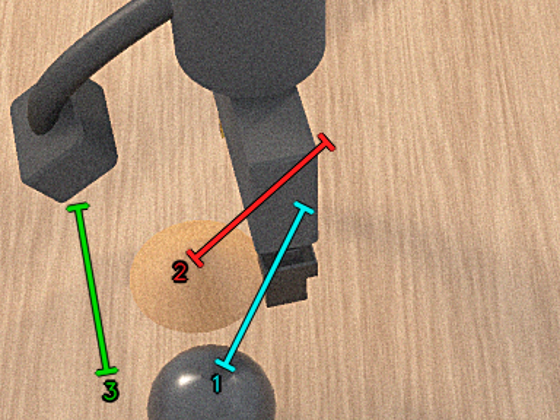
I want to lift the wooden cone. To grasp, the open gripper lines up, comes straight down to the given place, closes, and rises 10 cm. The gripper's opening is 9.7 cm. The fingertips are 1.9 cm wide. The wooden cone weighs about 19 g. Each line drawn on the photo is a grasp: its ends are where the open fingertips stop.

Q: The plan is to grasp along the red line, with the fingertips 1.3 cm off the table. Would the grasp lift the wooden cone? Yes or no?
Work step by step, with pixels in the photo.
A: Open fingertips: (194, 258) and (326, 142)
Way in: a finger hits the wooden cone at (186, 242).
Answer: No
